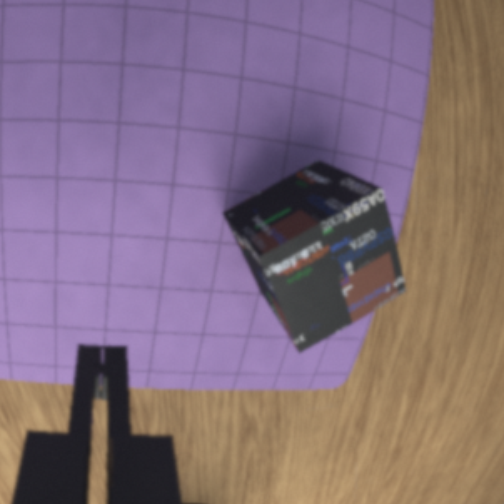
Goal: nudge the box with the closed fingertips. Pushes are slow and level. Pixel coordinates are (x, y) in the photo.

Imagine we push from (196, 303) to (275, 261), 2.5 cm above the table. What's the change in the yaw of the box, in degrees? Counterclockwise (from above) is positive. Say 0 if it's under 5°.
0
